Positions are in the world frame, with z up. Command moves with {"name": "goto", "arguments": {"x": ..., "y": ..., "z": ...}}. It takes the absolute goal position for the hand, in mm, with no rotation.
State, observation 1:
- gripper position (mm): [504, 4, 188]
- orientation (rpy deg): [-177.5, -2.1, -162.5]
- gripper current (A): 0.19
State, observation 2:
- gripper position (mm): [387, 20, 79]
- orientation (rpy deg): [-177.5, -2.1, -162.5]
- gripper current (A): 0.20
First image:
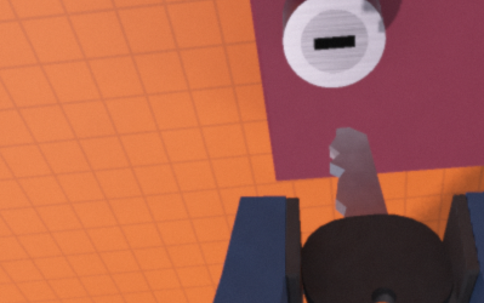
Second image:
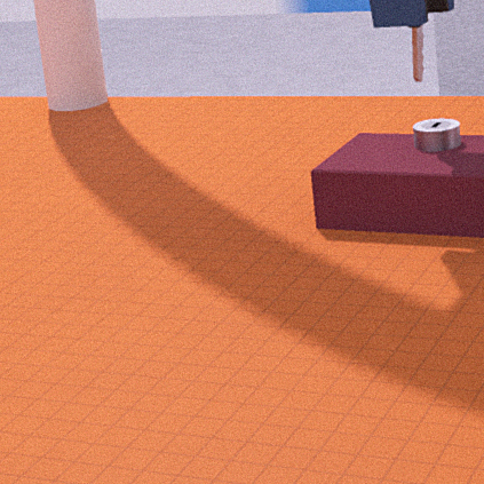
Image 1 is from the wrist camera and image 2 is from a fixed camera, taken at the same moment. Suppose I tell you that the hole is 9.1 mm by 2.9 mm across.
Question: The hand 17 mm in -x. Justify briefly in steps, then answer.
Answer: Now at [387, 20, 79]
Move by [-17, 0, 0]
x: 387 - 17 = 370
y: 20 + 0 = 20
z: 79 + 0 = 79
Answer: {"name": "goto", "arguments": {"x": 370, "y": 20, "z": 79}}

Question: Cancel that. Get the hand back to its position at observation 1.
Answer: {"name": "goto", "arguments": {"x": 504, "y": 4, "z": 188}}
